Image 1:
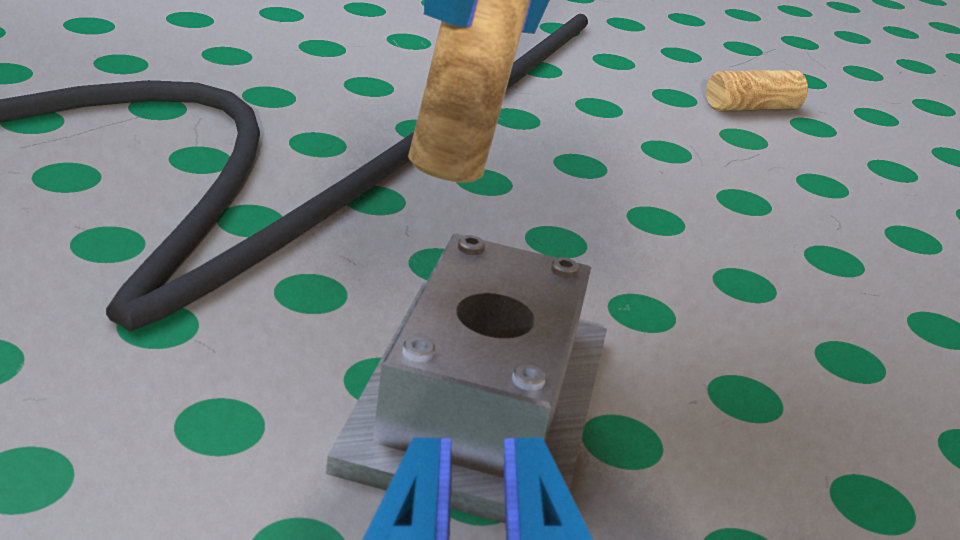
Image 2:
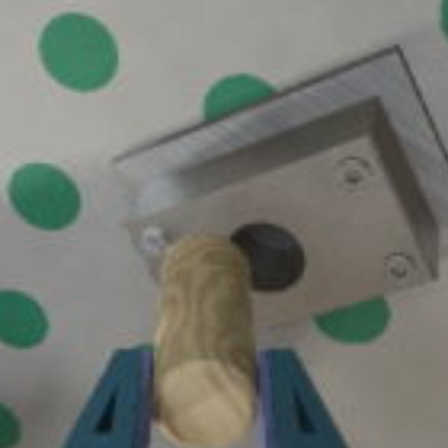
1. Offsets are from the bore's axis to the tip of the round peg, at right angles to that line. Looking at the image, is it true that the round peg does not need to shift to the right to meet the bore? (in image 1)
No
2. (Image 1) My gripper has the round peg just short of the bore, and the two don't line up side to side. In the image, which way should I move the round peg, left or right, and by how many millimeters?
Right, 14.5 mm
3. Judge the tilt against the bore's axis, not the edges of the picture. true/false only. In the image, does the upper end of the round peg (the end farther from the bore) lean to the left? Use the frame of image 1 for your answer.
false
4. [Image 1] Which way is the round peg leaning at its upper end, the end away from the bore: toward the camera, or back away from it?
Back away from it
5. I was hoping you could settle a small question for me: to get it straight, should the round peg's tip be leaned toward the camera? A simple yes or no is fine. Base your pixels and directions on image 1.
No
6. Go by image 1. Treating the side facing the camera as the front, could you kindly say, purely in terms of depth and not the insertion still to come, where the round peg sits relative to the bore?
Behind it
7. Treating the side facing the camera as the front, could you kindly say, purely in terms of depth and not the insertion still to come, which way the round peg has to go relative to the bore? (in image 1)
Toward the front
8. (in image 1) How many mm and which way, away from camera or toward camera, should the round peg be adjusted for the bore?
4.0 mm toward the camera.
